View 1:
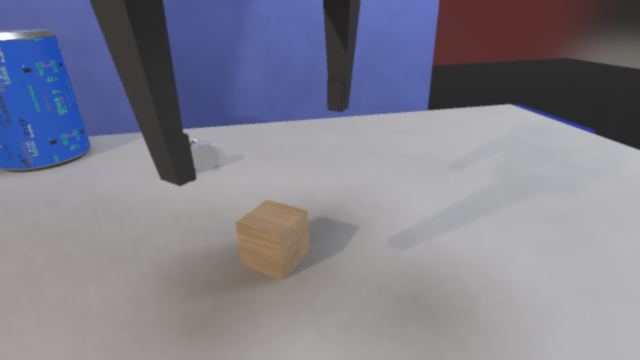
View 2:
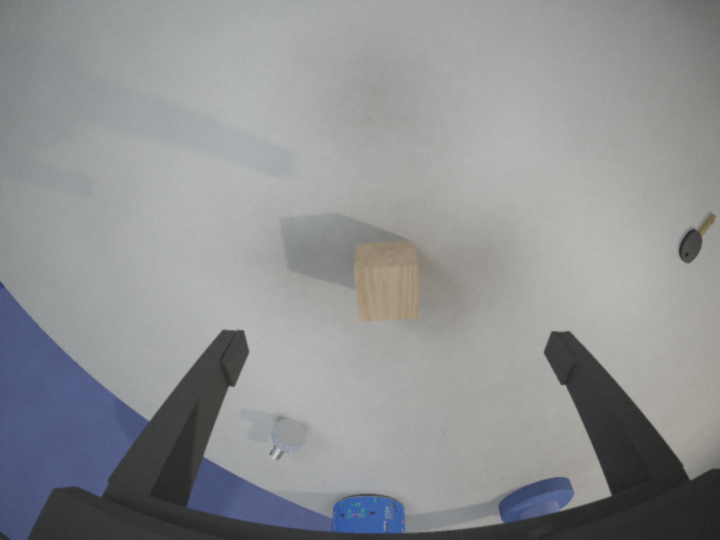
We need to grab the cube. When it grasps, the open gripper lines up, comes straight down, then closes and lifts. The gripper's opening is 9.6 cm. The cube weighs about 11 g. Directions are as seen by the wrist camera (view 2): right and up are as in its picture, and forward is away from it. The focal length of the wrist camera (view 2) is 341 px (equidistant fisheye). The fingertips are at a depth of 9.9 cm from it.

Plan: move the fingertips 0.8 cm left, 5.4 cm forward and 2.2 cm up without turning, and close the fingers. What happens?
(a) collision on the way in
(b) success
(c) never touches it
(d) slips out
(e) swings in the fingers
b
